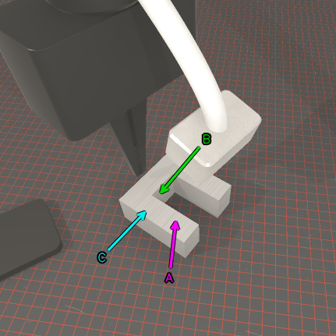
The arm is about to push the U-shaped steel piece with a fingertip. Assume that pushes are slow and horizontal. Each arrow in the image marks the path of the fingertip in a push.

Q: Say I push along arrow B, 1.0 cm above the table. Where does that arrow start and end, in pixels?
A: From [198, 147] to [161, 192]

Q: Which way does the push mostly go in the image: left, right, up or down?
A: down

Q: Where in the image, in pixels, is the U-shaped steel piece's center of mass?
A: [173, 199]

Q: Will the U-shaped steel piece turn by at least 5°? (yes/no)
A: yes
